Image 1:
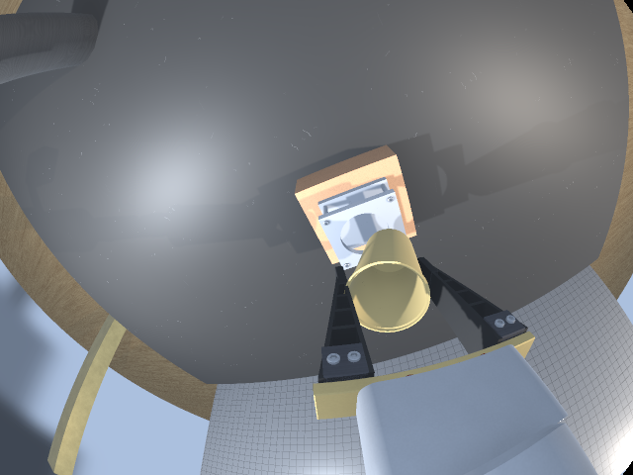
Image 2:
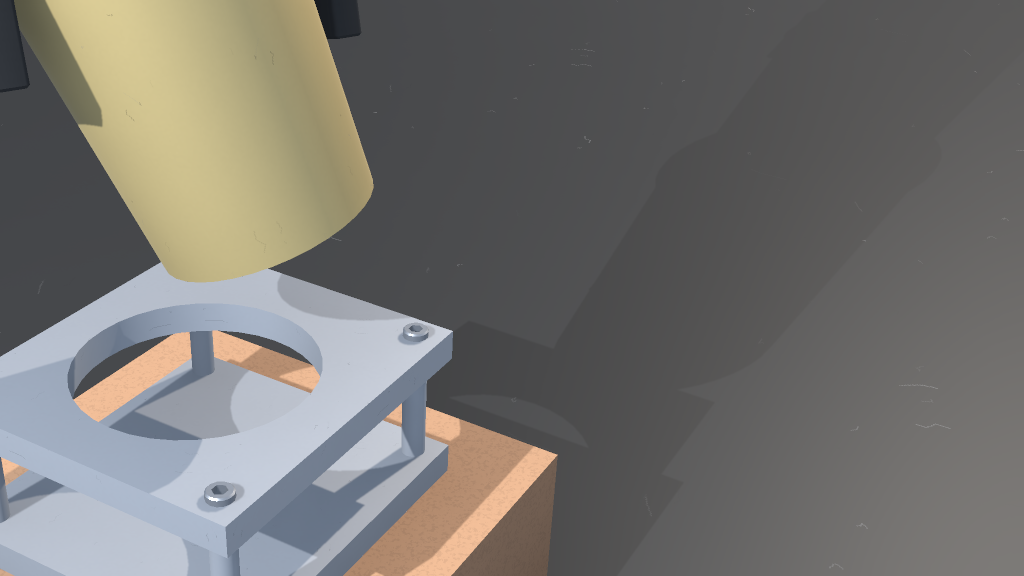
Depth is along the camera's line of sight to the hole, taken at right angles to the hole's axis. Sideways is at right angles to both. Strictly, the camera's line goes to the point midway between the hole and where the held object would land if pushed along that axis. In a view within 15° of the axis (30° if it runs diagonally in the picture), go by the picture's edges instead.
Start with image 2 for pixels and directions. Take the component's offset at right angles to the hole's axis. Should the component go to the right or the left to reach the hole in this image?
The left
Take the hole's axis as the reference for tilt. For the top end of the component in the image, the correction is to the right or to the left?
right
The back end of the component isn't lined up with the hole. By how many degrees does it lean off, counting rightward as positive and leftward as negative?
-20°
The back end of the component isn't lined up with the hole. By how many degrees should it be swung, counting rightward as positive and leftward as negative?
+20°
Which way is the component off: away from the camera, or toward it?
away
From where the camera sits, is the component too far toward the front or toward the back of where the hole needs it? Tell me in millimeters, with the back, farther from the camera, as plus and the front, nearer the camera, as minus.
+8.4 mm
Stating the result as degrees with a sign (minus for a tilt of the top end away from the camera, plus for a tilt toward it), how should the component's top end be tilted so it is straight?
+5°
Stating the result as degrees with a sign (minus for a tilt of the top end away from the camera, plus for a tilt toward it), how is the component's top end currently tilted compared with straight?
-5°
